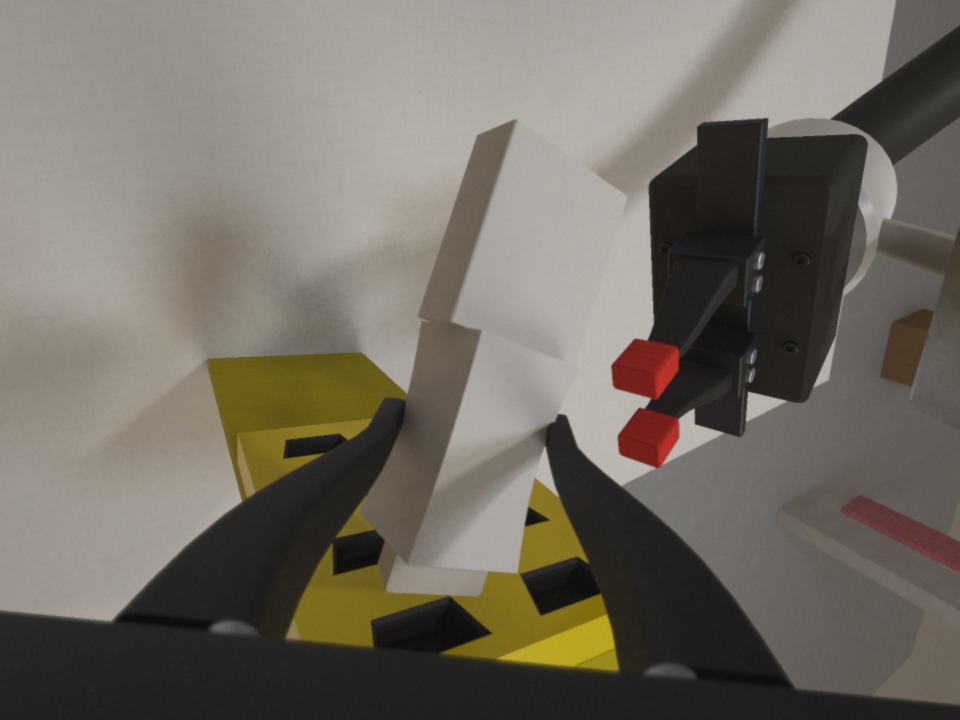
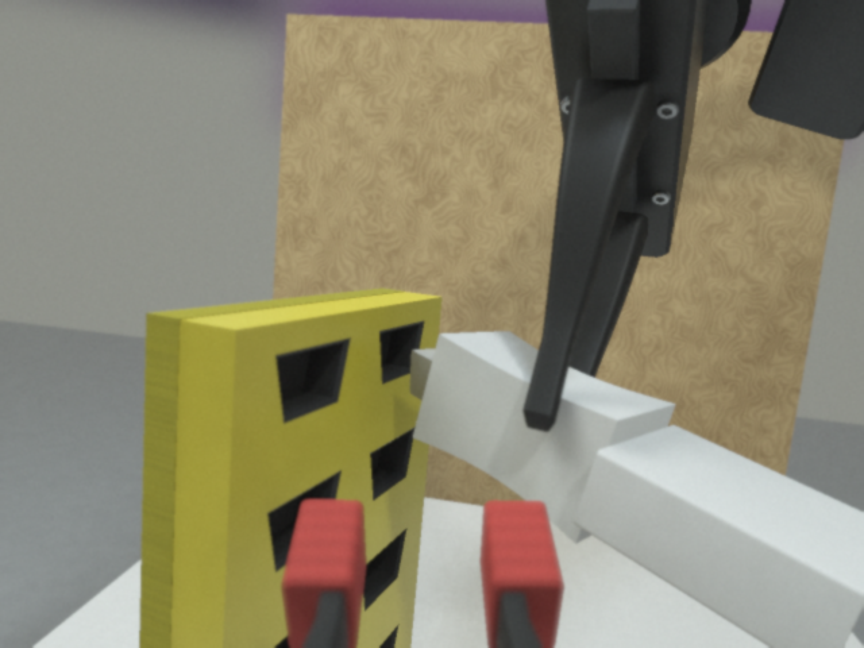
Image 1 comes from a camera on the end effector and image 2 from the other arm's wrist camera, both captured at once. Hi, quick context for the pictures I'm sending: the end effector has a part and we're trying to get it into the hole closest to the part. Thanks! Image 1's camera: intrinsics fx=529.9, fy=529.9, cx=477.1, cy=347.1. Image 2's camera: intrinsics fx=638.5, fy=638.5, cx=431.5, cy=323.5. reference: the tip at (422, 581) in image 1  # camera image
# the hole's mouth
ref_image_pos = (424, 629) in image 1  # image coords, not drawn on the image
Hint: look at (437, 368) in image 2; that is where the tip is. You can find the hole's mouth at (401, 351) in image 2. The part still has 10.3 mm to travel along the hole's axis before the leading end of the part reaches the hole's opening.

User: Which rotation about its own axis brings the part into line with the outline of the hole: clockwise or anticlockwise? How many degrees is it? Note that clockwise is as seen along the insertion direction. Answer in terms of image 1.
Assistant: 0.4° anticlockwise
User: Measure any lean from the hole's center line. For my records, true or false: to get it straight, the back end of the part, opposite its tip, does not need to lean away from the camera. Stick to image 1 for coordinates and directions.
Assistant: True
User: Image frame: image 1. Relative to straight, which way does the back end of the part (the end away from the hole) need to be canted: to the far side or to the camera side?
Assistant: Camera side
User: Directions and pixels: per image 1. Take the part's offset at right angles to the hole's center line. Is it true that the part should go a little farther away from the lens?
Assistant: No
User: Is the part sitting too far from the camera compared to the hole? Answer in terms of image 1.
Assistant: Yes
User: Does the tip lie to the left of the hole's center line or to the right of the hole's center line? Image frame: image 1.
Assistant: left
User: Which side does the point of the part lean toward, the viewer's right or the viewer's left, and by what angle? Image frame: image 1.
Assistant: The viewer's left, 11.5°
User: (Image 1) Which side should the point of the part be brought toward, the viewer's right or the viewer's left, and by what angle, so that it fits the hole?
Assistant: The viewer's right, 11.5°
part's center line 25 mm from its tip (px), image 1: (458, 470)
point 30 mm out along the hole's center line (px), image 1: (438, 509)
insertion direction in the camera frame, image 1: [-0.12, 0.96, 0.27]
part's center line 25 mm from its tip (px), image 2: (513, 409)
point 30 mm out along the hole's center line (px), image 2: (512, 370)
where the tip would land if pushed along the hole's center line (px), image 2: (401, 361)
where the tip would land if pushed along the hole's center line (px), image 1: (418, 620)
